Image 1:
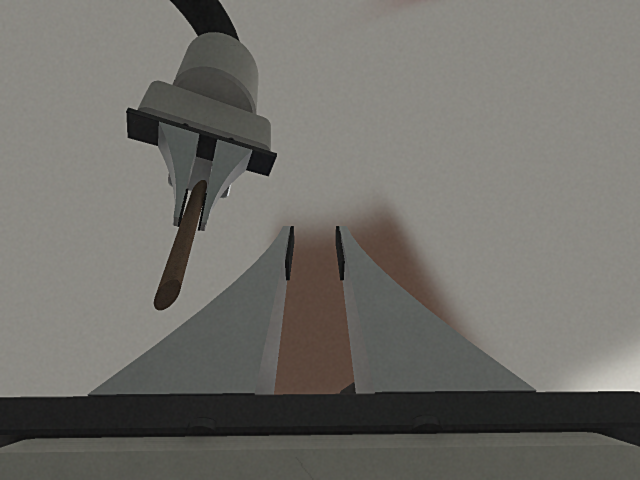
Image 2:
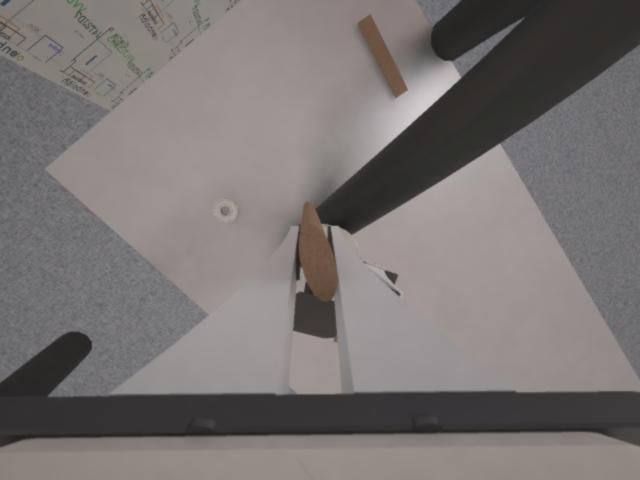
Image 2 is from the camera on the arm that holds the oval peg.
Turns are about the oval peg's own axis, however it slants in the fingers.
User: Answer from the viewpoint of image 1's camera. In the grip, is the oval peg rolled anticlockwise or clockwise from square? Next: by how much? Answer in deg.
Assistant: Clockwise, 14°
